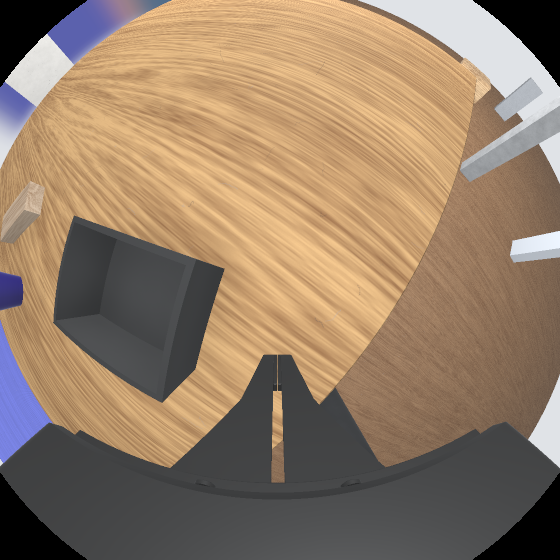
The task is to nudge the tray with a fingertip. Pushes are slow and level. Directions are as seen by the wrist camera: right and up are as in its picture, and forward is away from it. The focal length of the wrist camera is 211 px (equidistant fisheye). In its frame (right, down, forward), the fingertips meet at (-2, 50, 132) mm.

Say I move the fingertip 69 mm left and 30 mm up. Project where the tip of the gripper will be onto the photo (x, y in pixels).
(176, 310)

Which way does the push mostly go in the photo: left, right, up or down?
left

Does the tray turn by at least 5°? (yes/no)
no
